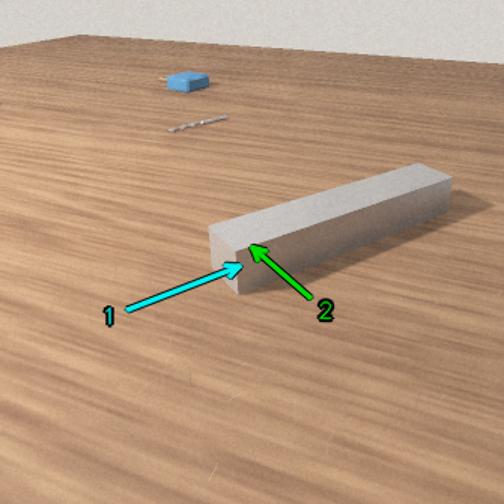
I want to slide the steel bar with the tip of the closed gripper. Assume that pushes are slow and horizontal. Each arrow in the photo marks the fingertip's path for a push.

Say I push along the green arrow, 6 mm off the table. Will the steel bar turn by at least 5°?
Yes.
